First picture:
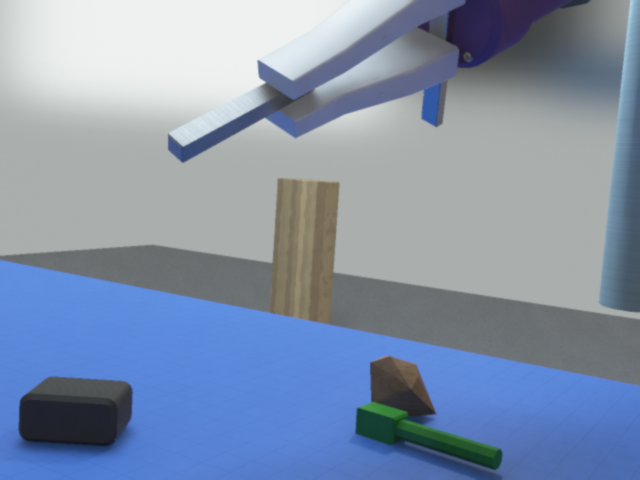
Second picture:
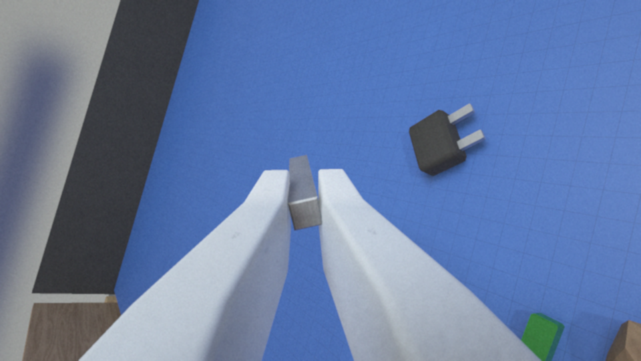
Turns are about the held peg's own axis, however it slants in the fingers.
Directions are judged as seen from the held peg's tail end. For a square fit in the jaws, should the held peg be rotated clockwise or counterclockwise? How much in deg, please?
Clockwise, 11 degrees

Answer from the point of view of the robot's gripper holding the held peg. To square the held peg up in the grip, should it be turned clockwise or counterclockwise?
Clockwise

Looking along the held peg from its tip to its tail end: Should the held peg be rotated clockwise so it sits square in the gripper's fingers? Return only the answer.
No

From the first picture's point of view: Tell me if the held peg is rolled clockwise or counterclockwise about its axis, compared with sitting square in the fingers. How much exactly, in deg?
Clockwise, 11 degrees
